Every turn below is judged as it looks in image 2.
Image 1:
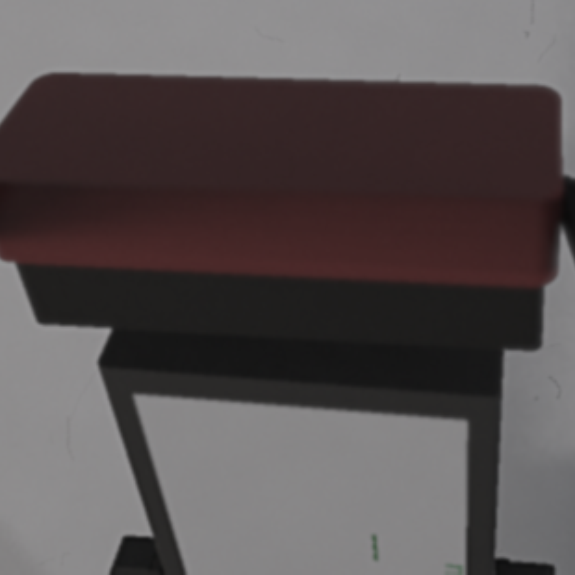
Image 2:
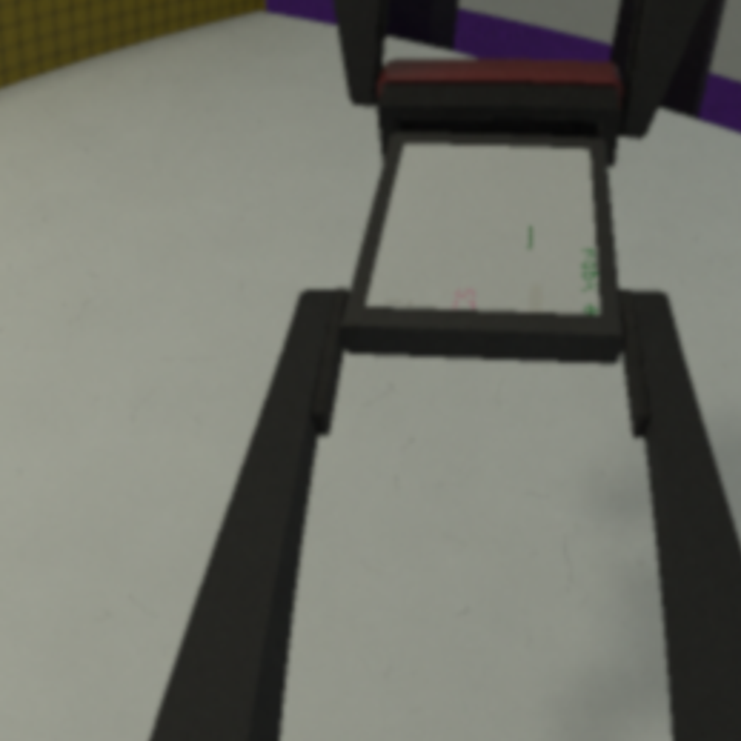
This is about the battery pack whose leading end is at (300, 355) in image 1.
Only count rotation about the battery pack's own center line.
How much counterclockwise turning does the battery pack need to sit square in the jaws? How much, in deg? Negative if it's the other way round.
0

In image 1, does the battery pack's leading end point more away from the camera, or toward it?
Toward
